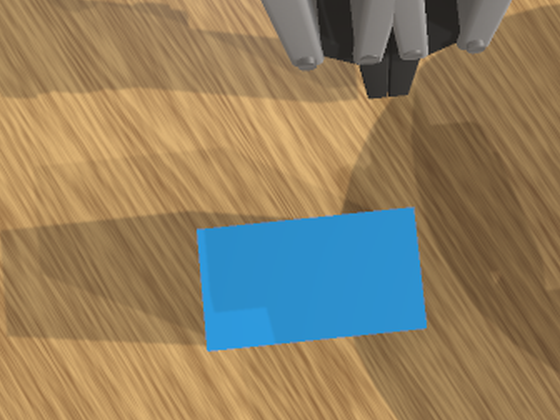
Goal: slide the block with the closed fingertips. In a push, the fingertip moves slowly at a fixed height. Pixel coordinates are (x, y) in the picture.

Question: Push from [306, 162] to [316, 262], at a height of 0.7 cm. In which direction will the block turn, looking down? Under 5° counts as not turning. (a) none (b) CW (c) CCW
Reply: a
